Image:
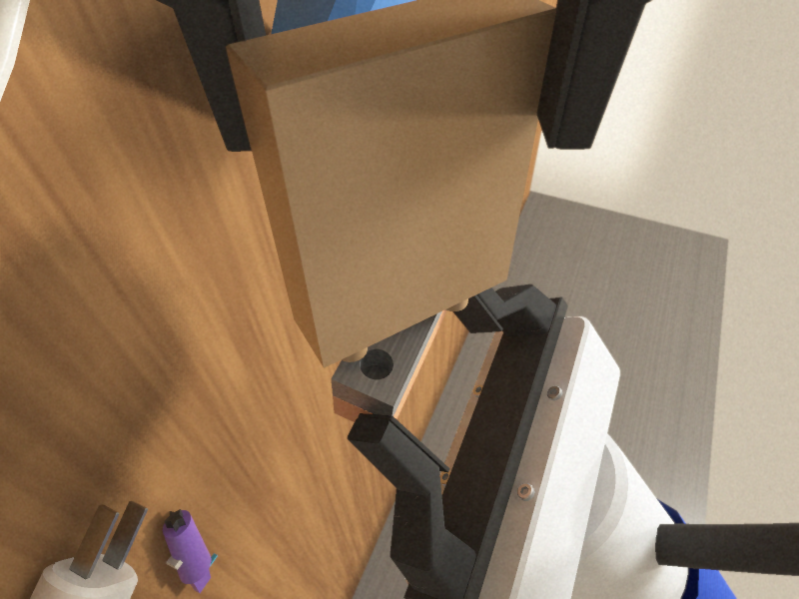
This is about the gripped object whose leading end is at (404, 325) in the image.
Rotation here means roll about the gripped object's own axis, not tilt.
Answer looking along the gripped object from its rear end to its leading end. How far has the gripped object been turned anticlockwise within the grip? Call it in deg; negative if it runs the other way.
+32

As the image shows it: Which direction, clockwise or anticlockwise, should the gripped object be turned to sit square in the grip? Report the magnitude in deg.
32 degrees clockwise

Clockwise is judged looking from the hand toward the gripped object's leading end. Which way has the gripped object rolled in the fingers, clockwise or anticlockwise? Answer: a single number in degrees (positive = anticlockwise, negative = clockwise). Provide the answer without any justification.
+32

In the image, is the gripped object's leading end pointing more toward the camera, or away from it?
away

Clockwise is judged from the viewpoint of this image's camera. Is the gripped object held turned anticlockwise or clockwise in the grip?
anticlockwise
